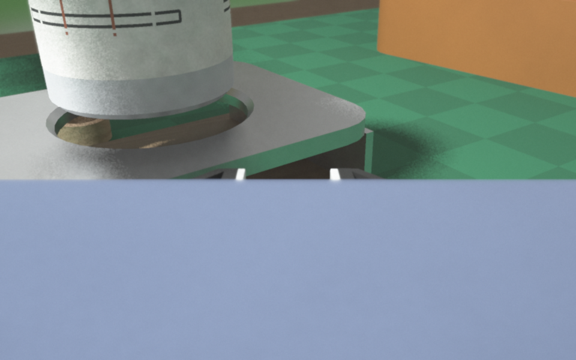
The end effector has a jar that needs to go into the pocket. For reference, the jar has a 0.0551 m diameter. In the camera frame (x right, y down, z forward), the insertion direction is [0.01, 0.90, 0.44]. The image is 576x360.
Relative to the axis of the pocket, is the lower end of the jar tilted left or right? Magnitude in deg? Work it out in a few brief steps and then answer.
Lower end at [145, 91]
20 mm back along its center line: [136, 25]
If it were straight, that would be at [136, 25]
The difference has a component of 0.0 px right
At about 3.5 px/mm, that's 0.0 / 3.5 = 0.0 mm
Its top leans asin(0.0 / 20) = 0° that way
Answer: 0 degrees

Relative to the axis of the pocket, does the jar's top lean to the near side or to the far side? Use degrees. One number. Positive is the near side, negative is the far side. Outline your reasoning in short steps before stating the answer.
If it were straight, the jar would be seen about 74° from end-on
It's seen about 74° from end-on
Its top leans 74 - 74 = 0°
Answer: 0
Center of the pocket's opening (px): [153, 109]
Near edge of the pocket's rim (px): [158, 144]
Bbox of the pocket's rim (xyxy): [53, 82, 247, 145]
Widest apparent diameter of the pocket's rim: 194 px
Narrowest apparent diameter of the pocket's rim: 61 px
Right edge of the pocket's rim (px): [245, 100]
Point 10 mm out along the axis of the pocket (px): [149, 78]
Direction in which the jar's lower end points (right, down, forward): [0.01, 0.90, 0.44]

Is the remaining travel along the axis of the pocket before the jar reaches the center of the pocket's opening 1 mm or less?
No
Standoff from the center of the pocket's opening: 6.1 mm
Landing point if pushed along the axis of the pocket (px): [147, 109]
